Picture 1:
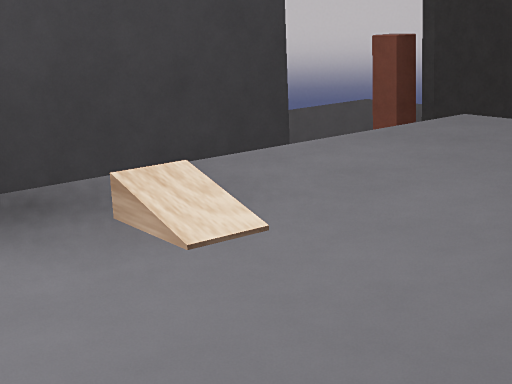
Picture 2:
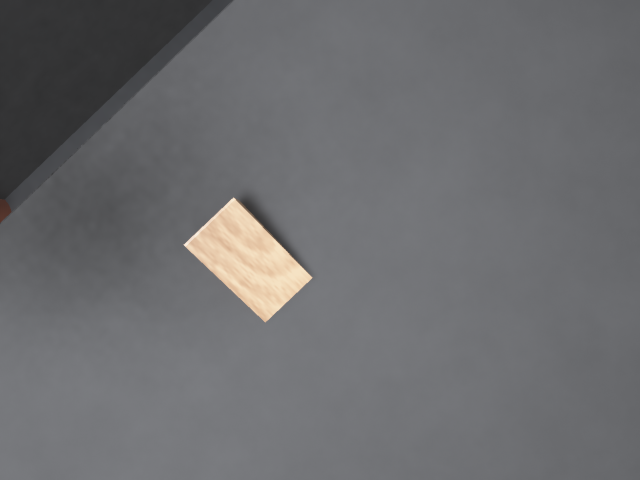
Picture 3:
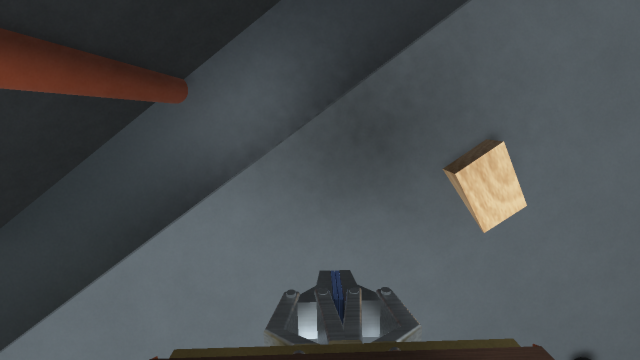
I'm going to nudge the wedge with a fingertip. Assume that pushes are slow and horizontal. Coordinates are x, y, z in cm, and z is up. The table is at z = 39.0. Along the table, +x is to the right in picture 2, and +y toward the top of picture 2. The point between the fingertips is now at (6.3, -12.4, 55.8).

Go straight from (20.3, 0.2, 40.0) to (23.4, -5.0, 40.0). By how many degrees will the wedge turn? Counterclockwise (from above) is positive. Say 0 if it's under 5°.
-23
